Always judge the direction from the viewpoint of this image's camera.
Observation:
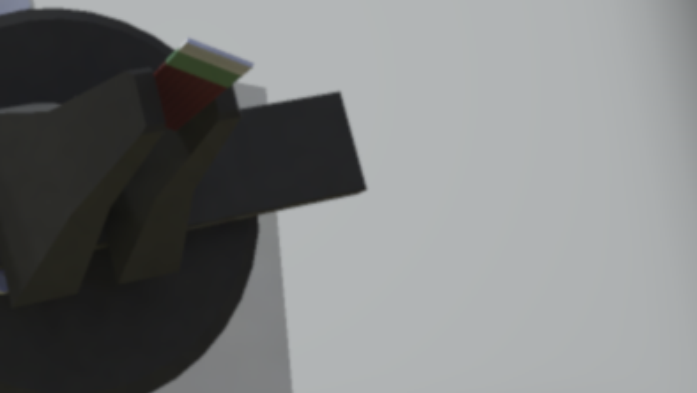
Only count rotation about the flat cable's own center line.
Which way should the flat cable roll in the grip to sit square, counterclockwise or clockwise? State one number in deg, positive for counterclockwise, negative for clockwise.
31
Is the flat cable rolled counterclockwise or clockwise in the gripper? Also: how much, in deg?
31 deg clockwise
